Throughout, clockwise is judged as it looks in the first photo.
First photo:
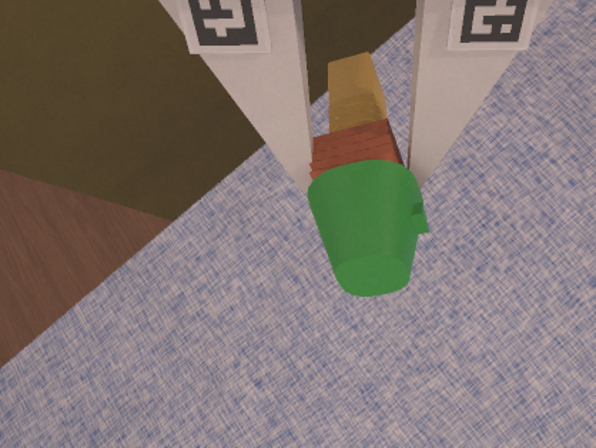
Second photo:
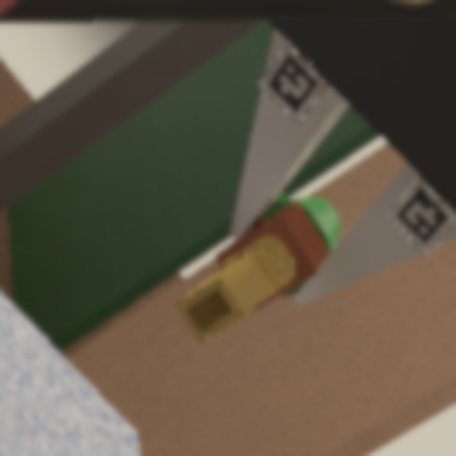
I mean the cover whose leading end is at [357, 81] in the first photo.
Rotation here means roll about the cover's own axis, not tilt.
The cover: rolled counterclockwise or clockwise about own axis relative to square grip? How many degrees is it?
Counterclockwise, 16 deg
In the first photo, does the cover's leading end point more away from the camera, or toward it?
Away
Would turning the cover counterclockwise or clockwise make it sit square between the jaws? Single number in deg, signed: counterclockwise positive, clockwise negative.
-16
